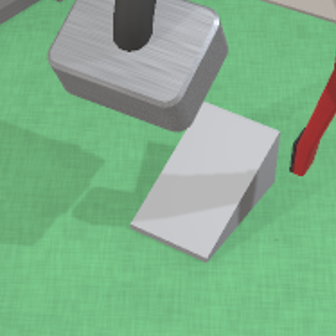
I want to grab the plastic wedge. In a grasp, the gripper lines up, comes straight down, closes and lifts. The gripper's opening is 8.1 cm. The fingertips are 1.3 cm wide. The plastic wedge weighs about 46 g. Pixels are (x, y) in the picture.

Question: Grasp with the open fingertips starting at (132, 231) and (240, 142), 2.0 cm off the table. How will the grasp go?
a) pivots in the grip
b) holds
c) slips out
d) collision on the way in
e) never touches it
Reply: d
